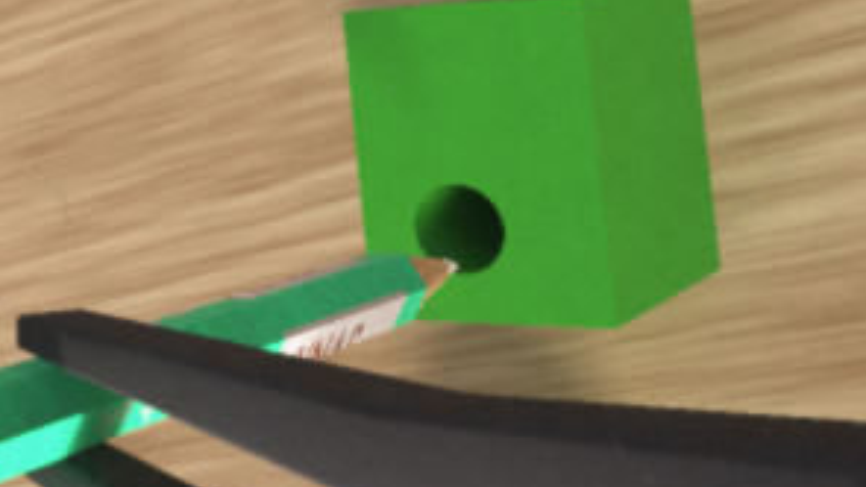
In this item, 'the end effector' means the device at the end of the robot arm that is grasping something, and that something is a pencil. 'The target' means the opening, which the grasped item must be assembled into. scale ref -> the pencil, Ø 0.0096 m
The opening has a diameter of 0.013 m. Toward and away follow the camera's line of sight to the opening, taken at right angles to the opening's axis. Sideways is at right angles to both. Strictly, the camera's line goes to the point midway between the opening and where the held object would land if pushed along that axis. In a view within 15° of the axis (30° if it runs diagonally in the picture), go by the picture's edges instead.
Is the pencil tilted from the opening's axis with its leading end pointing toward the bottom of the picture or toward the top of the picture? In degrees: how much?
1° down

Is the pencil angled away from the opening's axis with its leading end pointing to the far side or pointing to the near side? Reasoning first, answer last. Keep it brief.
If it were straight, the pencil would be seen about 22° from end-on
It's seen about 24° from end-on
Its rear end leans 24 - 22 = 2° to the far side, so its leading end points to the near side
=> Near side

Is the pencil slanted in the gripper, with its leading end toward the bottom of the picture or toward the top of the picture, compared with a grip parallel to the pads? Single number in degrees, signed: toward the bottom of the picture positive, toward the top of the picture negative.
0

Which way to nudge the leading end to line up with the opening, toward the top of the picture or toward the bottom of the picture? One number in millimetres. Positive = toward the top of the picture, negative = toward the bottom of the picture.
4.2

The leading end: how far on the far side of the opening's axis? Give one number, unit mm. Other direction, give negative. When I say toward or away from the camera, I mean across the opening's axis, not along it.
-4.2

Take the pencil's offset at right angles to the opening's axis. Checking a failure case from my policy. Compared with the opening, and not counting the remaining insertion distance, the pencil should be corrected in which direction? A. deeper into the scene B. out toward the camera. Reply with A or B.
A

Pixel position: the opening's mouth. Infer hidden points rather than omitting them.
x=458, y=229

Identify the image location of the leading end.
x=453, y=264

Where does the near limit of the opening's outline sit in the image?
x=500, y=213

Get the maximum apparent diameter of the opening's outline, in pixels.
95

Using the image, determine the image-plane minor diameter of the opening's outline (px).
84

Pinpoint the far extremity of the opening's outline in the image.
x=419, y=244

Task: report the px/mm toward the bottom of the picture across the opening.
7.2

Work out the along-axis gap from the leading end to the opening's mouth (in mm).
17.5

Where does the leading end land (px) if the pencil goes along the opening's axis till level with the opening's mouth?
x=498, y=247

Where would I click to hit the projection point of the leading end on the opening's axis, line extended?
x=412, y=245

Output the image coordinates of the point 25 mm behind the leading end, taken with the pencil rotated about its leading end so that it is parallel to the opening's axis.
x=379, y=293
